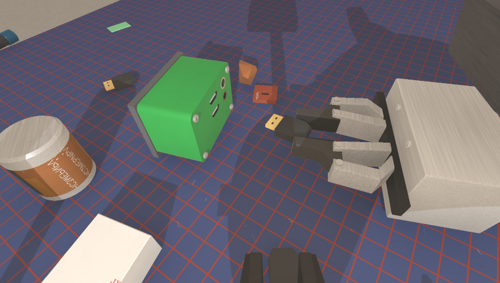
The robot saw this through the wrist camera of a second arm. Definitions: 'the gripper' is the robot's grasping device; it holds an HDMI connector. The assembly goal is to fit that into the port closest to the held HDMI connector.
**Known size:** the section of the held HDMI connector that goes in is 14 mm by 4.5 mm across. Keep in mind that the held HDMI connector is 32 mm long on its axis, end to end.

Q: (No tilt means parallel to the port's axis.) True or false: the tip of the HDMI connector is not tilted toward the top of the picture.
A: False

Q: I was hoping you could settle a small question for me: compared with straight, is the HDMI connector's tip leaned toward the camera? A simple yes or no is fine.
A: No

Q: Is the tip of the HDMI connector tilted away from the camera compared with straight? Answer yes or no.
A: yes

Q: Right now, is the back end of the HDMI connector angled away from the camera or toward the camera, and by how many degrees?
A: Toward the camera, 11 degrees
